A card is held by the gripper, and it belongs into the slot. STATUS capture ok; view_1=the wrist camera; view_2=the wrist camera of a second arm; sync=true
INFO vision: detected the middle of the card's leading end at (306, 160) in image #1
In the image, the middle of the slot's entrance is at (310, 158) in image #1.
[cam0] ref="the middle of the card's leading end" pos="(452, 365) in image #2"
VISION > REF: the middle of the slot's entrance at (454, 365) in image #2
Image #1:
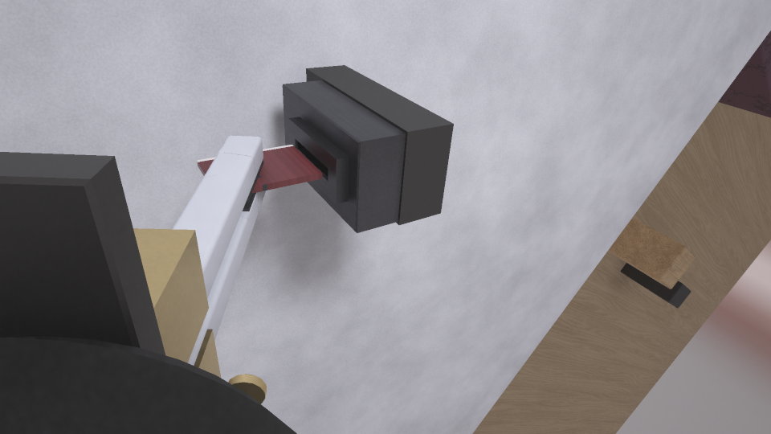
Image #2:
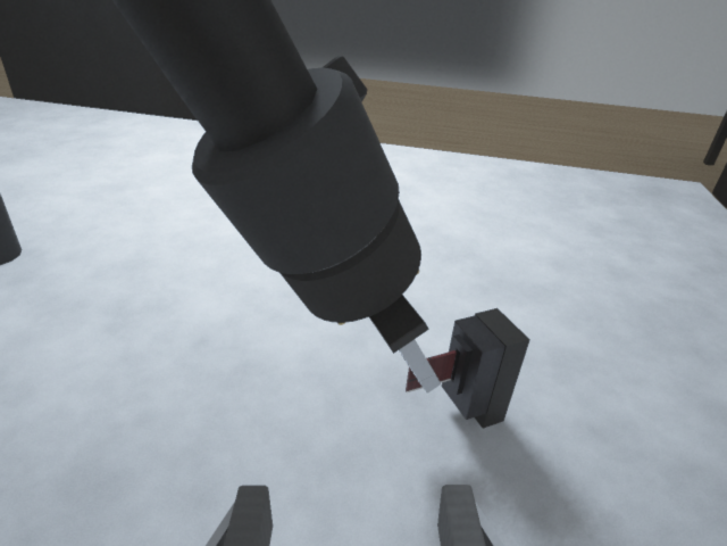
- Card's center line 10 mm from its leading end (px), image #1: (277, 166)
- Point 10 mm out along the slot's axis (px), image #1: (282, 164)
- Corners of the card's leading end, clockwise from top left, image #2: (454, 350), (456, 352), (450, 380), (448, 377)
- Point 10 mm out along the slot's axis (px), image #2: (441, 369)
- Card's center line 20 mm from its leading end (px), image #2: (425, 373)
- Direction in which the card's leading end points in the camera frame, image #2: [0.92, -0.17, 0.36]
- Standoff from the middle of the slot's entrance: 1.8 mm
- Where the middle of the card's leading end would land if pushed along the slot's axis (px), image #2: (455, 364)
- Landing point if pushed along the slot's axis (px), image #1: (311, 159)
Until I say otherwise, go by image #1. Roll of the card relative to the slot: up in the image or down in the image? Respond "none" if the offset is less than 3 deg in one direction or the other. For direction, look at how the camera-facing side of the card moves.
none
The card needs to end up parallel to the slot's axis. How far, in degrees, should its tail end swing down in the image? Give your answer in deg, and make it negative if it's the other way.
0
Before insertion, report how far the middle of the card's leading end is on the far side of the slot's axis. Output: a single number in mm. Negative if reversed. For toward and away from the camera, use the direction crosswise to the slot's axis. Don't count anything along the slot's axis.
-0.8
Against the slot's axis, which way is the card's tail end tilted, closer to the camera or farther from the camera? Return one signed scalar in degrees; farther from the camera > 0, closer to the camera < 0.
0
